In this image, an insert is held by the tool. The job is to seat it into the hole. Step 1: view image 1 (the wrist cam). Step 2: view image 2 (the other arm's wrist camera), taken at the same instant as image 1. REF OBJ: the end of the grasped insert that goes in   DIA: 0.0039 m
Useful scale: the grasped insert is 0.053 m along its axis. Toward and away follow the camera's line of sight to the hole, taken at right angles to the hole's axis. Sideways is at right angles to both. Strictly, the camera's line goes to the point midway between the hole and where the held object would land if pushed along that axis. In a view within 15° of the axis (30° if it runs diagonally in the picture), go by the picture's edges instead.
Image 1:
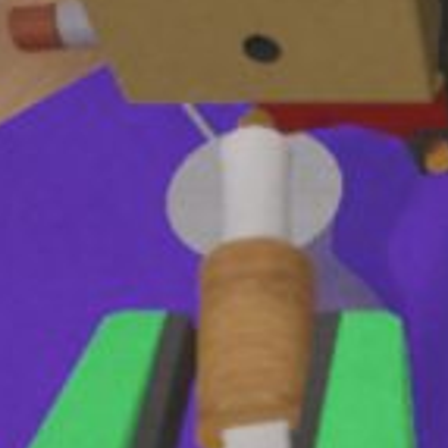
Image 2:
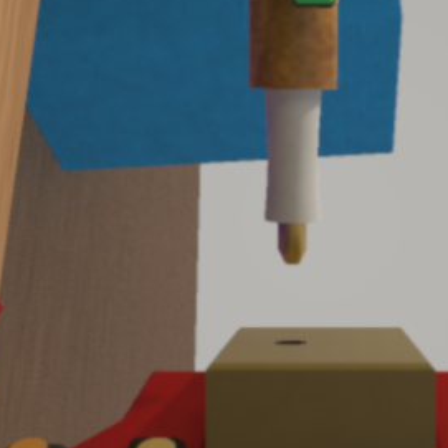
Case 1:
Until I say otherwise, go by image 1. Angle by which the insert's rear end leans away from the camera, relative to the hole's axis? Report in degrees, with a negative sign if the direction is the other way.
-4
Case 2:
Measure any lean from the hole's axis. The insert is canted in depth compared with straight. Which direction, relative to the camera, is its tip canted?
Away from the camera
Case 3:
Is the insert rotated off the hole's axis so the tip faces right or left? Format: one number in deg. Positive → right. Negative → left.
-8
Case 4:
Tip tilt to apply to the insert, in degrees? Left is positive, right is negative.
-8°
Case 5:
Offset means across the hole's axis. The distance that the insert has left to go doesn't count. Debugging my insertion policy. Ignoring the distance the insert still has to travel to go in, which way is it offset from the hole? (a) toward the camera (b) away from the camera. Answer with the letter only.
a
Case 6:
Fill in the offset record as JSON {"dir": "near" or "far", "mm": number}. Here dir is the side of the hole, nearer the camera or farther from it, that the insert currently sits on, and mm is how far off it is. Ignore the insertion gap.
{"dir": "near", "mm": 1}
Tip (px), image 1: (256, 114)
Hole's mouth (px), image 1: (261, 49)
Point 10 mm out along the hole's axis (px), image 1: (248, 110)
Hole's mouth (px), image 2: (290, 342)
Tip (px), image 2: (292, 263)
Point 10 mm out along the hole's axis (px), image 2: (290, 269)
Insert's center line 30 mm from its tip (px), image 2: (293, 36)
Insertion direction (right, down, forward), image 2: [0.00, 1.00, -0.01]
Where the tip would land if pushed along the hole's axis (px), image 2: (292, 343)
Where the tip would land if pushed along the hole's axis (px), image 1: (270, 47)
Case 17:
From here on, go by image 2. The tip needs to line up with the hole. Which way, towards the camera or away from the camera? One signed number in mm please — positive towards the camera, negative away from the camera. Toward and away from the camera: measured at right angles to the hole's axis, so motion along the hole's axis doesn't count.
-1
